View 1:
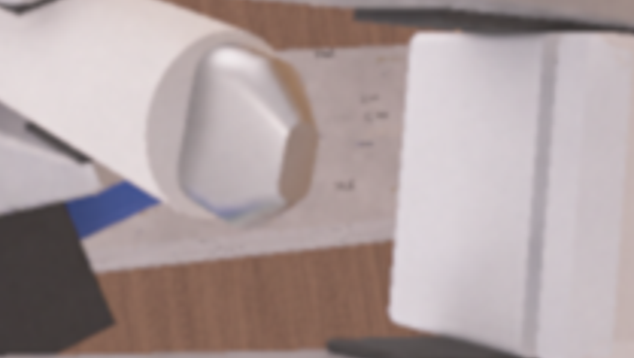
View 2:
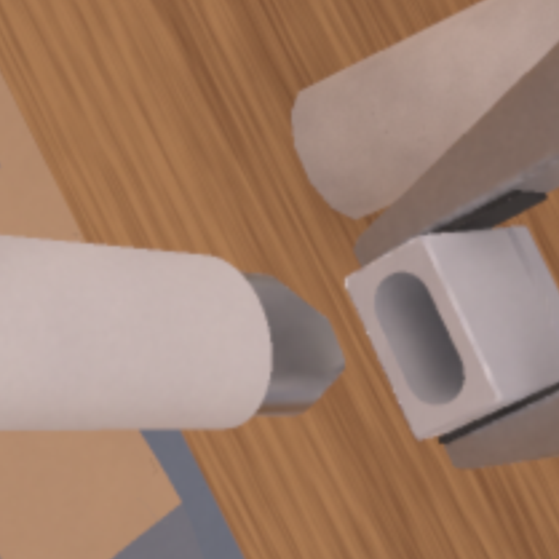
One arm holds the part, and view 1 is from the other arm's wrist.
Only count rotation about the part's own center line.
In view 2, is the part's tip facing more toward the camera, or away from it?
Away
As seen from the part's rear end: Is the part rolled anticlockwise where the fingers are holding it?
Yes
